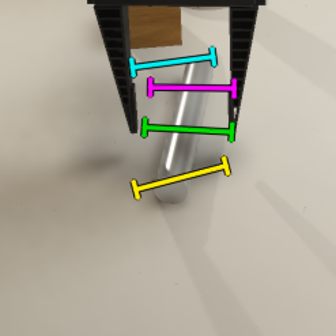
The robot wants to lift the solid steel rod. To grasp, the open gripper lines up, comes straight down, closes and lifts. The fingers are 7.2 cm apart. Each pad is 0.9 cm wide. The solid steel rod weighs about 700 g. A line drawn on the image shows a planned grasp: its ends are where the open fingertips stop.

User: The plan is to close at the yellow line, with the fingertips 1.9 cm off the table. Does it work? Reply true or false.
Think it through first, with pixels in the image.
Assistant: Open fingertips: (135, 189) and (225, 165)
Way in: clear.
The fingers overlap it by 0.7 cm from their tips.
They meet a corner or a slope.
That's too steep for friction to hold.
Answer: false
